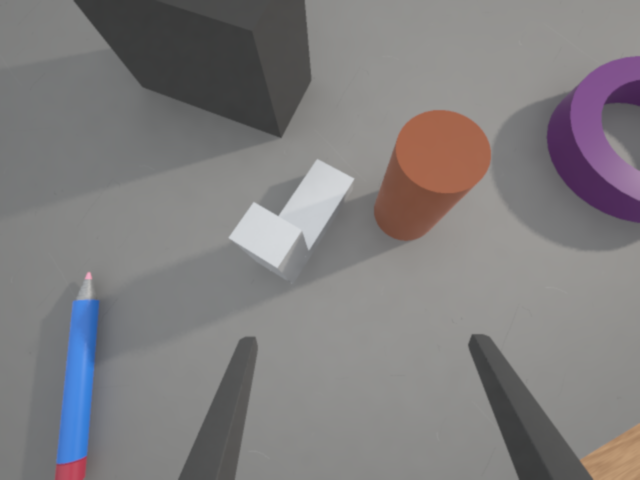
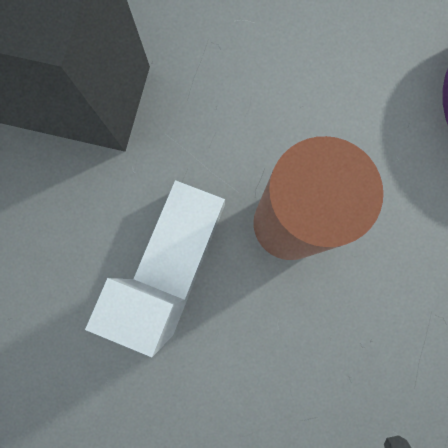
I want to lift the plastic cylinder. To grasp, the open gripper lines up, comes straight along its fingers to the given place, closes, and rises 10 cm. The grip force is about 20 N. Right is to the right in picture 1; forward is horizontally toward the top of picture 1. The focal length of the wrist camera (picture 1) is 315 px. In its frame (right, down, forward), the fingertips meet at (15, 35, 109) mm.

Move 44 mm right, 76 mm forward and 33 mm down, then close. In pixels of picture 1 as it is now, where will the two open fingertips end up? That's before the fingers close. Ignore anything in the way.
(365, 182) and (511, 178)

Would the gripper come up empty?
No

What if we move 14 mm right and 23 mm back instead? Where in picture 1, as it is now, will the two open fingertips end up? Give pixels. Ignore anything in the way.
(295, 414) and (523, 413)

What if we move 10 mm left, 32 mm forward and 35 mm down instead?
(257, 269) and (409, 266)

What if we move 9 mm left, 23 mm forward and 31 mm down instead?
(255, 285) and (414, 283)

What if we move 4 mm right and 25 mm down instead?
(278, 339) and (453, 337)

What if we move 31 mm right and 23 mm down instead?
(345, 339) and (524, 337)

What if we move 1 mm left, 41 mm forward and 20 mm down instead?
(270, 243) and (436, 240)

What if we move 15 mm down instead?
(265, 340) and (453, 337)
